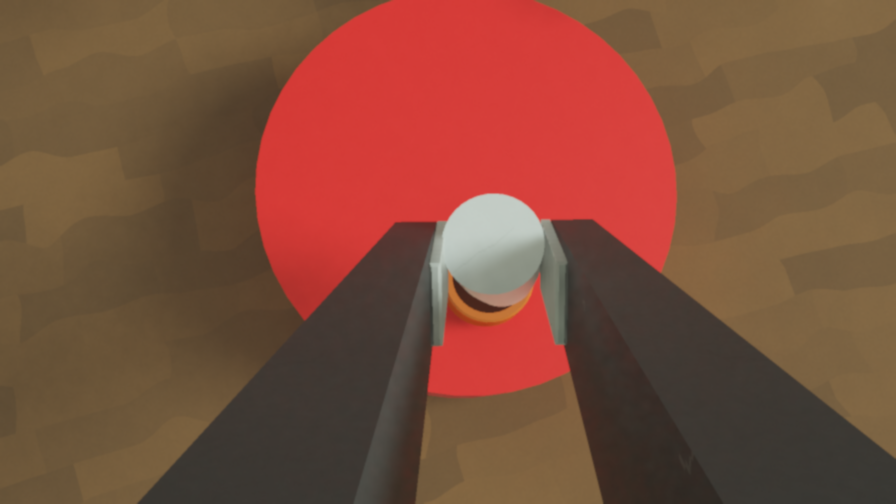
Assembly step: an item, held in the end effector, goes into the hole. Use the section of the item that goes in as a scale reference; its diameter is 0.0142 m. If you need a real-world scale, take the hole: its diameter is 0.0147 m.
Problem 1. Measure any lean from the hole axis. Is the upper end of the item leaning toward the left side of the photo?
Yes
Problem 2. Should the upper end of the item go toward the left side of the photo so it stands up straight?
No
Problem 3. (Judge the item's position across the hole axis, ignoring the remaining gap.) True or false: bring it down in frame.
False
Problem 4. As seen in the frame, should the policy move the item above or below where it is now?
Above
